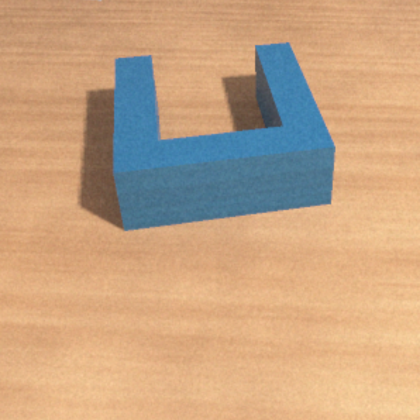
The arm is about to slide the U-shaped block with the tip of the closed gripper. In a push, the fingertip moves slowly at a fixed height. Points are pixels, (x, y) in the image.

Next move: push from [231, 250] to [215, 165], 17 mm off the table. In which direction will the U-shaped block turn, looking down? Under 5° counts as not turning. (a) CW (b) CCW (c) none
c
